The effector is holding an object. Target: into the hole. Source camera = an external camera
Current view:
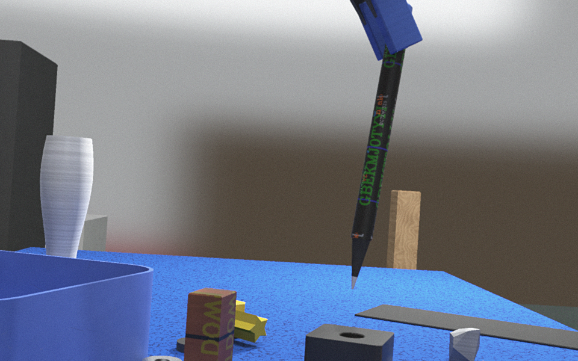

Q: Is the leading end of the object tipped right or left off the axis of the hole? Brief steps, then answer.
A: Leading end at [352, 289]
50 mm back along its center line: [371, 182]
If it were straight, that would be at [359, 180]
The difference has a component of 12.3 px right
At about 2.19 px/mm, that's 12.3 / 2.19 = 5.6 mm
Its back end leans asin(5.6 / 50) = 6° that way, so its leading end points left
=> Left
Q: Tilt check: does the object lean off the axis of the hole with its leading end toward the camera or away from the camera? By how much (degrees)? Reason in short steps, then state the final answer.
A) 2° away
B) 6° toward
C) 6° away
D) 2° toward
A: If it were straight, the object would be seen about 82° from end-on
It's seen about 88° from end-on
Its back end leans 88 - 82 = 6° away from the camera, so its leading end points toward the camera
=> B
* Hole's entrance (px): [352, 335]
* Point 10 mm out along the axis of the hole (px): [353, 313]
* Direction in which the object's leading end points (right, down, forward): [-0.19, 0.98, -0.10]
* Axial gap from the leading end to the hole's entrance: 21.2 mm
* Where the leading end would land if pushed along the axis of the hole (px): [349, 335]
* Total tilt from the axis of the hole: 9°
